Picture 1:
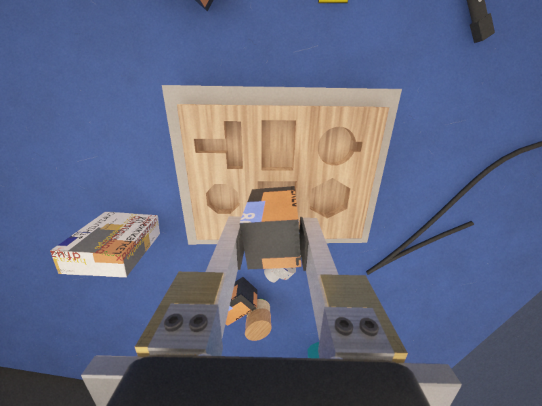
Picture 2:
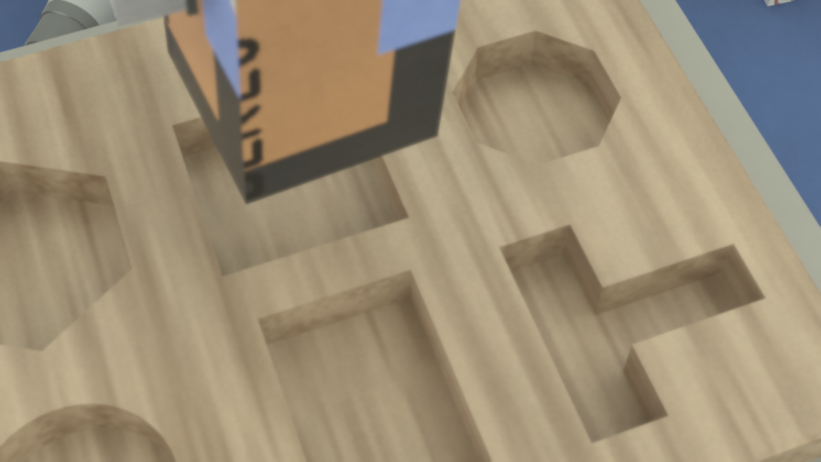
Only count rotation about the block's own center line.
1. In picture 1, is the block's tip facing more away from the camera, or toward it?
away

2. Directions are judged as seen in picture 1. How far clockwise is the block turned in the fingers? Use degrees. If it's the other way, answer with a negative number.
-7

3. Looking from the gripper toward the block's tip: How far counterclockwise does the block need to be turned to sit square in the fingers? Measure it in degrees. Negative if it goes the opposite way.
-7

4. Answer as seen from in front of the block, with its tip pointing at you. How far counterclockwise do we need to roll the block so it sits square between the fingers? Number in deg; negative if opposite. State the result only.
7

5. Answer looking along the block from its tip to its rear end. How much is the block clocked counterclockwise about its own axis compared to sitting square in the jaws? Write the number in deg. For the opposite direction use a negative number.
-7
